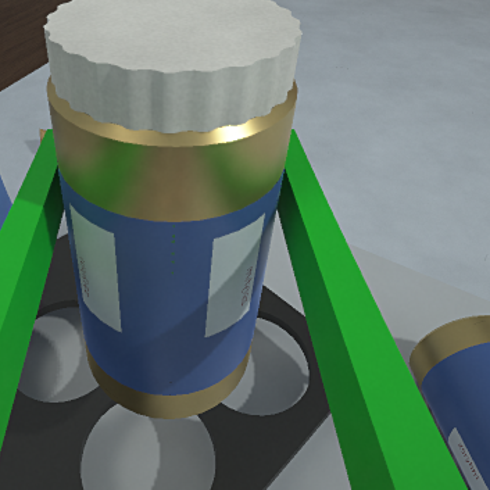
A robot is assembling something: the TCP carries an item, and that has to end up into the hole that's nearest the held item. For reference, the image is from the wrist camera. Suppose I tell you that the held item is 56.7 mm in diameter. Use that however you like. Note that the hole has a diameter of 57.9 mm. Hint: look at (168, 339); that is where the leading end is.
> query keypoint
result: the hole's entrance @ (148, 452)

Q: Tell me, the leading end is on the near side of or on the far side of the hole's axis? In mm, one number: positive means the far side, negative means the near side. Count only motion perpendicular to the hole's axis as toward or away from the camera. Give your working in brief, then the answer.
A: Leading end at (168, 339), hole at (148, 452)
Gap along the axis ≈ 71.5 mm
Pushed straight in, it lands at (168, 437)
Its miss has a component of 14.2 px to the far side
Scale that way ≈ 2.47 px/mm
Offset = 14.2 / 2.47 = 5.7 mm
=> +5.7
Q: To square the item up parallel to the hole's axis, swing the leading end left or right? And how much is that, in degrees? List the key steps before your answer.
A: Leading end at (168, 339)
50 mm back along its center line: (169, 236)
If it were straight, that would be at (168, 236)
The difference has a component of 1.6 px right
At about 3.44 px/mm, that's 1.6 / 3.44 = 0.5 mm
Its tail end leans asin(0.5 / 50) = 1° that way, so its leading end points left
=> 1° right
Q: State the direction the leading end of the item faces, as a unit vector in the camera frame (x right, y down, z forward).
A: [-0.01, 0.82, 0.57]
